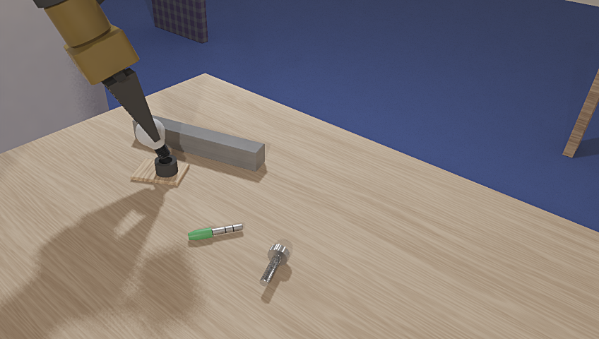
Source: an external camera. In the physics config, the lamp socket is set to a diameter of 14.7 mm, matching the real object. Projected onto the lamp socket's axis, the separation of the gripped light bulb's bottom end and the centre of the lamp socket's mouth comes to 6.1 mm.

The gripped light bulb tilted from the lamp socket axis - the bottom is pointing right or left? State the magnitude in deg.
21° right
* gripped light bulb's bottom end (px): (165, 155)
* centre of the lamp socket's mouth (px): (165, 160)
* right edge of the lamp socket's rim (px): (172, 159)
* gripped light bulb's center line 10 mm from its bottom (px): (160, 148)
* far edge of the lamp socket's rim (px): (165, 156)
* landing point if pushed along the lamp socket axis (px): (165, 160)
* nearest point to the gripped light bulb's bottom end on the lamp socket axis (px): (164, 155)
